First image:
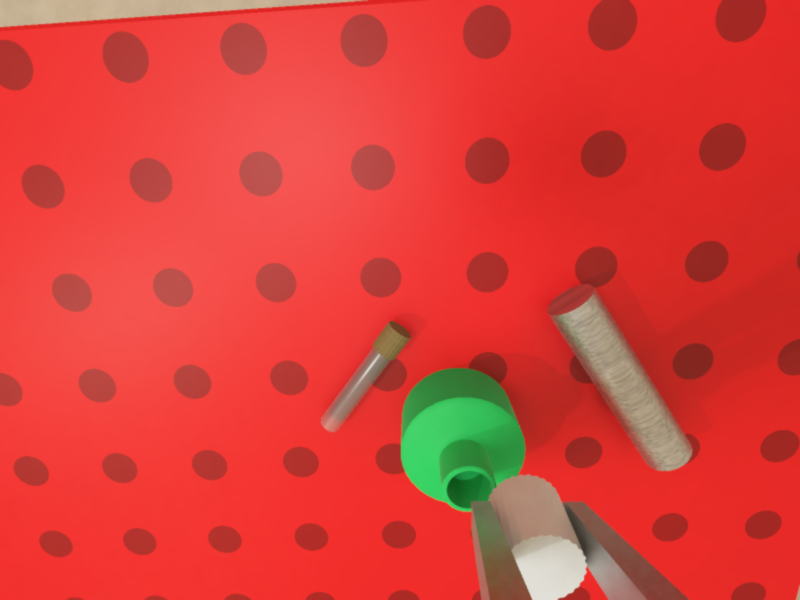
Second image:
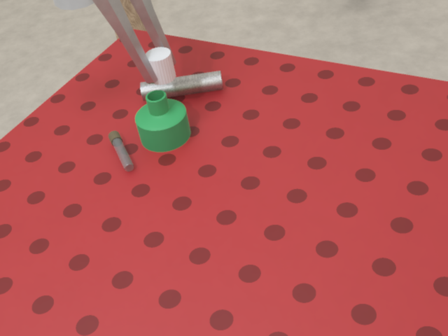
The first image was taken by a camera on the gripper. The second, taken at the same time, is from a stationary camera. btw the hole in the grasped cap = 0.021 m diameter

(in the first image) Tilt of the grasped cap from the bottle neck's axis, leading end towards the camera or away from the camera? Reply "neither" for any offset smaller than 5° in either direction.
neither

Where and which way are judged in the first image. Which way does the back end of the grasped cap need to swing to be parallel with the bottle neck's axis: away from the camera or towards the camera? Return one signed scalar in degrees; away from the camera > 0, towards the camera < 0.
0

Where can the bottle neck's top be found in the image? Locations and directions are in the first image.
(469, 490)

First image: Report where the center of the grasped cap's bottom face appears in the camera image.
(523, 504)

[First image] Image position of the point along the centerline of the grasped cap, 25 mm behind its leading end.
(542, 565)

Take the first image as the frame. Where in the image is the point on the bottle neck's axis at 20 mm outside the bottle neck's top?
(476, 532)

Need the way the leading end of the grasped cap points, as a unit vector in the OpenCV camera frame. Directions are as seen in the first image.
[0.02, -0.29, 0.96]

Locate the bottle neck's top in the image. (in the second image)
(155, 95)

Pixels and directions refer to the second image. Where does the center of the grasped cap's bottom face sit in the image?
(163, 77)

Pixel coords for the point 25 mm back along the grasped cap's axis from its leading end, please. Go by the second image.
(157, 55)

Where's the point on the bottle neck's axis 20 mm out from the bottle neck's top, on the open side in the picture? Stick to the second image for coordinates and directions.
(151, 78)

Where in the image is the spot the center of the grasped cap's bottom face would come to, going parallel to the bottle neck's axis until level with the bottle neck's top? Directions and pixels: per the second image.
(165, 85)

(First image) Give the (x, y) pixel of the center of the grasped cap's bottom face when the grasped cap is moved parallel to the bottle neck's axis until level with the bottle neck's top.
(517, 487)
